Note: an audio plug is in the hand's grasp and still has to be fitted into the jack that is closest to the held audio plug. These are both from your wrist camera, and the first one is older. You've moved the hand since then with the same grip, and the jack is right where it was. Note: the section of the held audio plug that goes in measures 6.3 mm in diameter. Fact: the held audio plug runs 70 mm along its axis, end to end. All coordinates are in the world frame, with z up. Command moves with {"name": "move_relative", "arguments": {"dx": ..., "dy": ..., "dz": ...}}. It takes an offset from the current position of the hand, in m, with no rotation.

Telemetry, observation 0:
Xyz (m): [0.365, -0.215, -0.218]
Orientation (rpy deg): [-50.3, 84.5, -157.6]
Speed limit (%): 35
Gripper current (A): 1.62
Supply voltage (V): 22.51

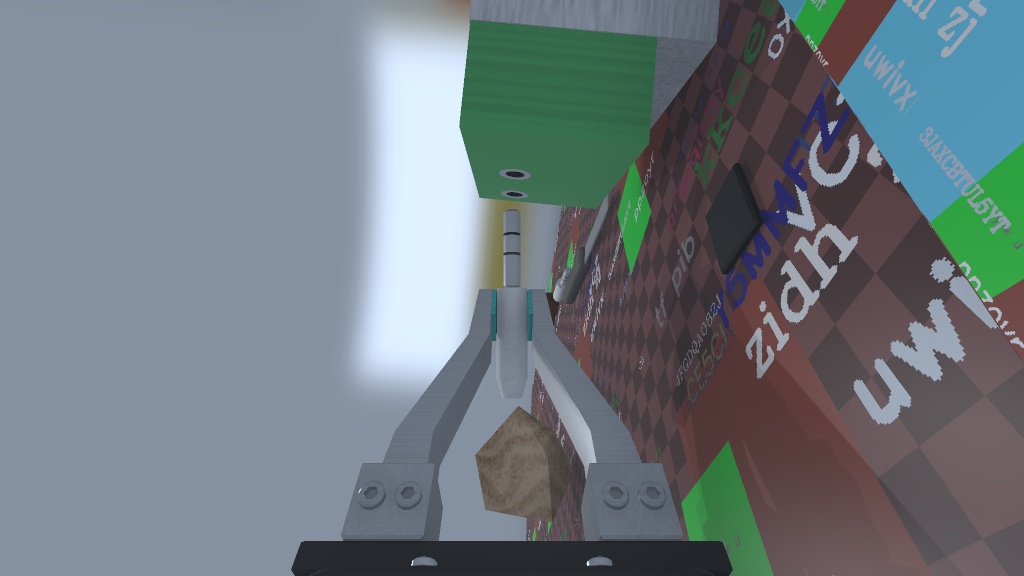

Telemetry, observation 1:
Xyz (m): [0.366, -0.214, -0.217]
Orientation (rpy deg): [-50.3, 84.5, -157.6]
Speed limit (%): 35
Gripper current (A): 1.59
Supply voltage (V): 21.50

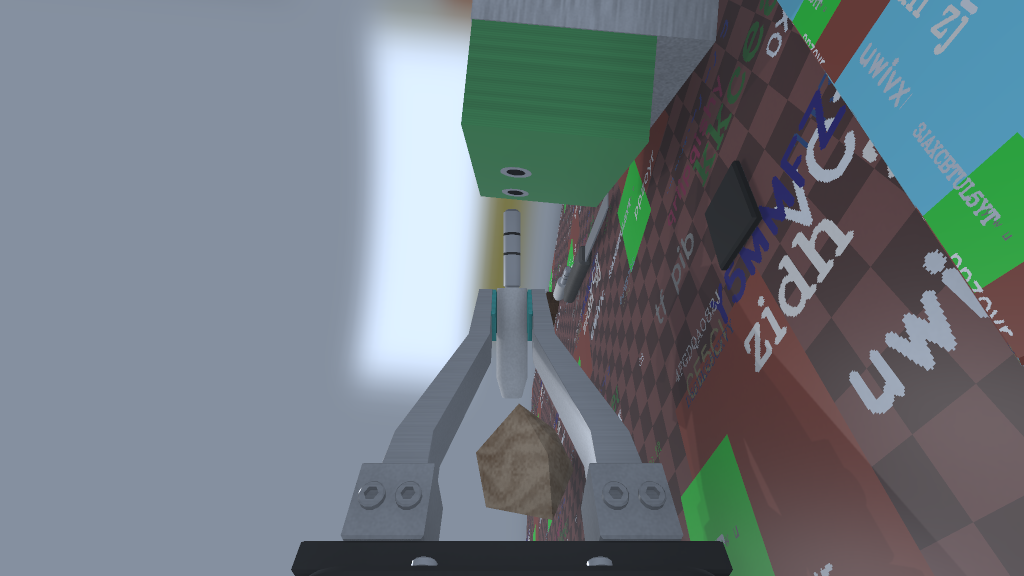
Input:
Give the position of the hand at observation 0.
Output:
[0.365, -0.215, -0.218]
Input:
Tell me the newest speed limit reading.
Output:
35%
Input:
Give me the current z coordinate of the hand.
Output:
-0.217
